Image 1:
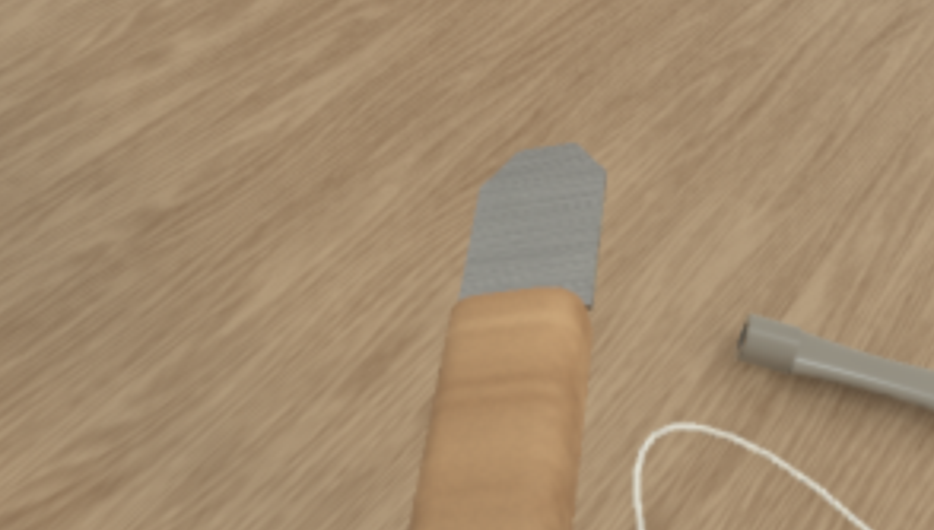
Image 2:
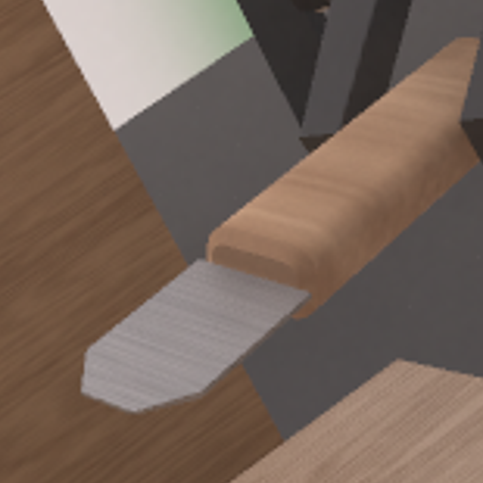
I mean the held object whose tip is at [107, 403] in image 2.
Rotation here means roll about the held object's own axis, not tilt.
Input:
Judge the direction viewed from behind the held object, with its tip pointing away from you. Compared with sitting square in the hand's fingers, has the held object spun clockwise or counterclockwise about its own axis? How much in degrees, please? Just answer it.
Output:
15.7 deg counterclockwise

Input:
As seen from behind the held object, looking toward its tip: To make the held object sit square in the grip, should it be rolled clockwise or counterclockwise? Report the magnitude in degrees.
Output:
15.7 deg clockwise
